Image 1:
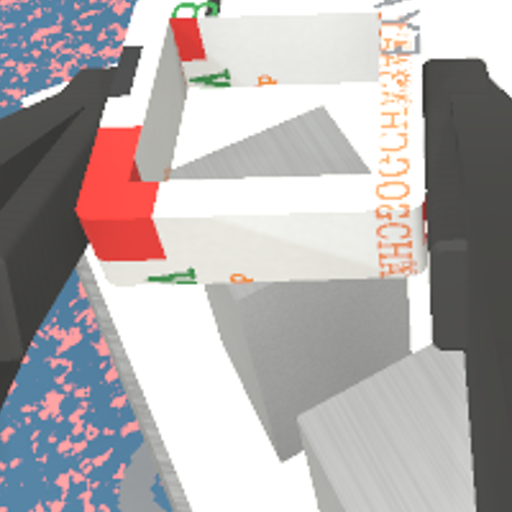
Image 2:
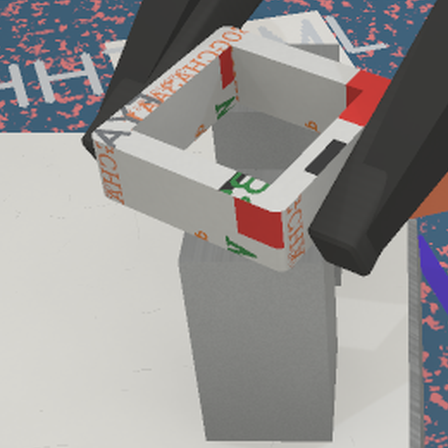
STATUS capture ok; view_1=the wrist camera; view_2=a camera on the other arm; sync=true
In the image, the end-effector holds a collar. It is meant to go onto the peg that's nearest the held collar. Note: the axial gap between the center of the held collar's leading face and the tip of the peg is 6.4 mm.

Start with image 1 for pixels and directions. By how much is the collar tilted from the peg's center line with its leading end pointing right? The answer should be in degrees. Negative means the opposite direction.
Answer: 0.2
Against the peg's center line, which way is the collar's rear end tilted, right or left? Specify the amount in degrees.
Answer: 0.2° left
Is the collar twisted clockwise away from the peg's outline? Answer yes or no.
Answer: Yes
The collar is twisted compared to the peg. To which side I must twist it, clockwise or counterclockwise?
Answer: Counterclockwise
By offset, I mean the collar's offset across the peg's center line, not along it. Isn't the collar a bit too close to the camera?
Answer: Yes
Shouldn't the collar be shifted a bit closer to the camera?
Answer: No
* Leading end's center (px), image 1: (279, 160)
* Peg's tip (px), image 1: (283, 194)
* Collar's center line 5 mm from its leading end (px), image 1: (272, 124)
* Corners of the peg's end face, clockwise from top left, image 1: (166, 171), (323, 104), (405, 218), (235, 301)
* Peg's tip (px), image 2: (257, 213)
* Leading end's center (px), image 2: (255, 169)
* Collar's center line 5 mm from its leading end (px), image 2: (252, 138)
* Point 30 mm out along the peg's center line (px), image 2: (238, 12)
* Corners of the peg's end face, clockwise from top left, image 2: (197, 169), (330, 169), (323, 262), (177, 261)
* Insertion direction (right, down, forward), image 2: [0.01, 0.79, 0.61]
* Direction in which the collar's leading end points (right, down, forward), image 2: [0.02, 0.78, 0.63]
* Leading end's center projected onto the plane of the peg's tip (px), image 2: (259, 207)
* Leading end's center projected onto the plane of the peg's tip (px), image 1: (287, 202)
